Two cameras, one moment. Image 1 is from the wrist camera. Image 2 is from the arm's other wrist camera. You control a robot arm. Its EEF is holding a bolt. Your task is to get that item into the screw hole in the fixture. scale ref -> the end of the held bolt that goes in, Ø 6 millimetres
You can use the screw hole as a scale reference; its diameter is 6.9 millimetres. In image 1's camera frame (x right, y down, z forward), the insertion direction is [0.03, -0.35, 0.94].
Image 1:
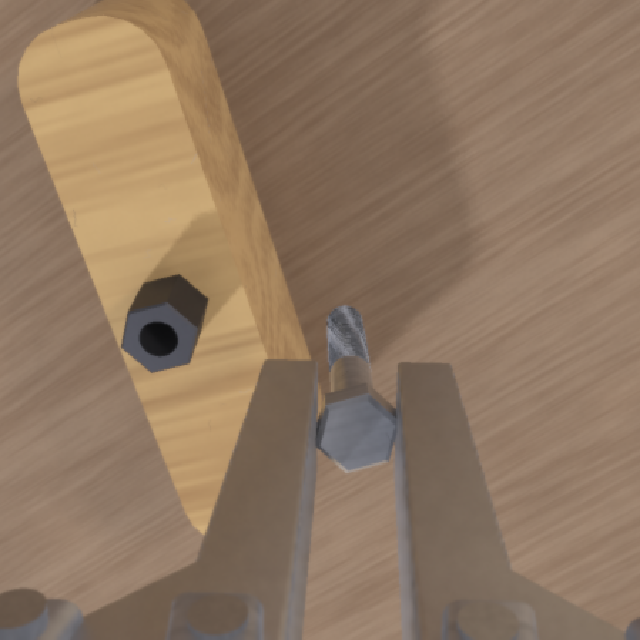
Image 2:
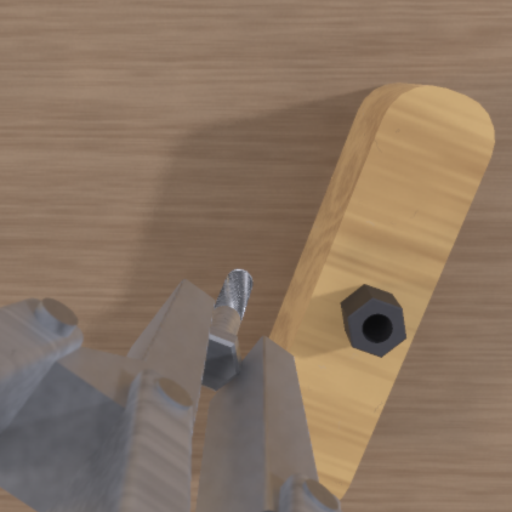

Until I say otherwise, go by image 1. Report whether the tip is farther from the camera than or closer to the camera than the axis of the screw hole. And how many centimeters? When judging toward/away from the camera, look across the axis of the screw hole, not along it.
closer, 1.57 cm
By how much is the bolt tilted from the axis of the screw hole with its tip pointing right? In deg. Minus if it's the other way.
-1.4
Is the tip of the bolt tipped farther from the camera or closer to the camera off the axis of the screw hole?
farther
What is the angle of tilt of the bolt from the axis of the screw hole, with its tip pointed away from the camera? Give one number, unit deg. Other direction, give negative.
7.8
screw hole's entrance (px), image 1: [158, 339]
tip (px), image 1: [344, 322]
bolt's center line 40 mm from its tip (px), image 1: [356, 424]
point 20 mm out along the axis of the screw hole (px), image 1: [133, 397]
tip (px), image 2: [239, 281]
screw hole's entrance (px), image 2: [377, 328]
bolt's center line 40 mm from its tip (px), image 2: [212, 355]
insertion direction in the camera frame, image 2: [0.03, -0.21, 0.98]
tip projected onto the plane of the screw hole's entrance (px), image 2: [239, 272]
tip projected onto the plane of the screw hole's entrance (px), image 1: [345, 300]
